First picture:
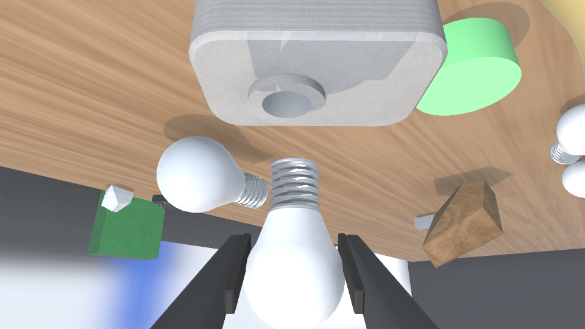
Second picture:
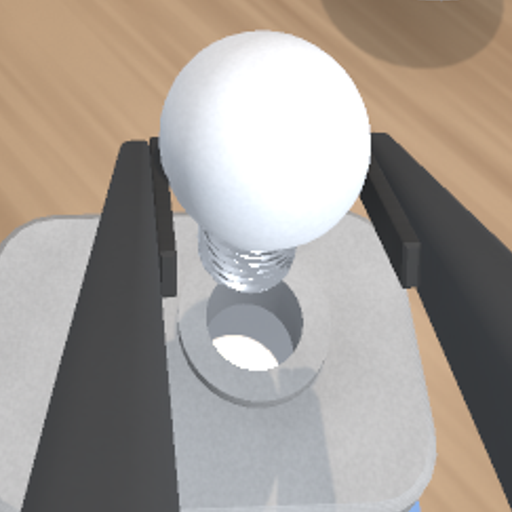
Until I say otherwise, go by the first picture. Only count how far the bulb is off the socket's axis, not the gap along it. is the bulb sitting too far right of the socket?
yes

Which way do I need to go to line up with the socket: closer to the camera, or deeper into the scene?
Closer to the camera.

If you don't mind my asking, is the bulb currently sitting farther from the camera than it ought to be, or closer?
farther
